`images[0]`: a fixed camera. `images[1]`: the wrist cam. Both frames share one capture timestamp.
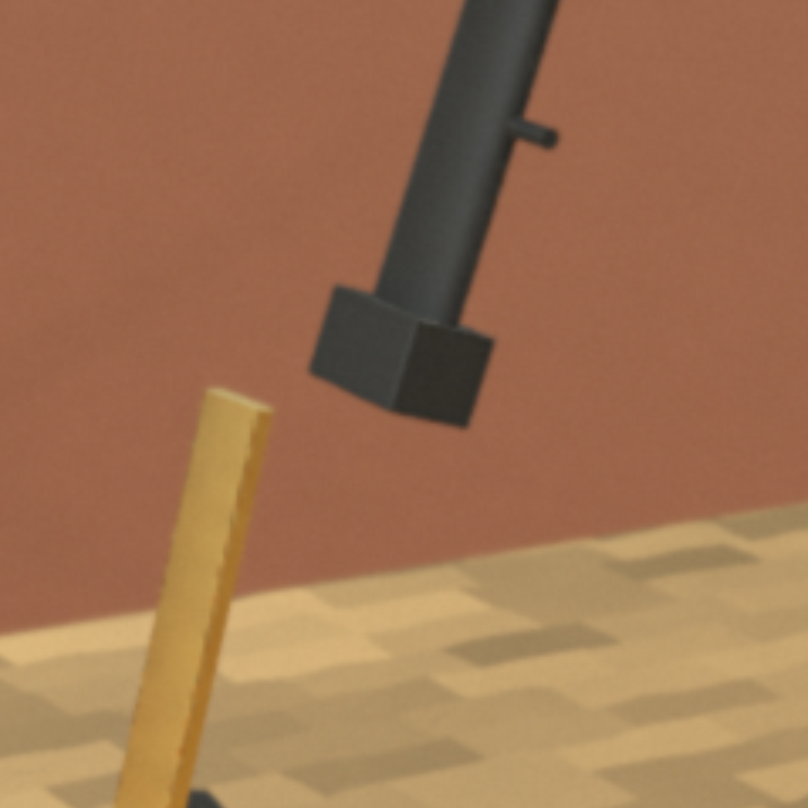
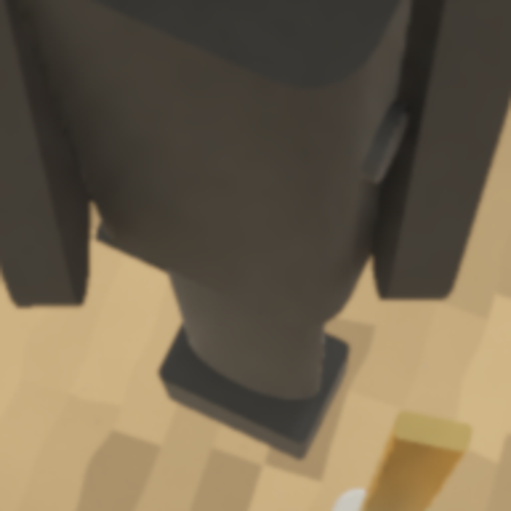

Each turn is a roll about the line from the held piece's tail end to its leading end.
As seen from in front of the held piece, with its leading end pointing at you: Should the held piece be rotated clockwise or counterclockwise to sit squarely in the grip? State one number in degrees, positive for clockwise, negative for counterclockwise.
+27

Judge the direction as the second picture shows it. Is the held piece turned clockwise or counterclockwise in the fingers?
clockwise

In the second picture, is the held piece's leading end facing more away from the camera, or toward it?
away
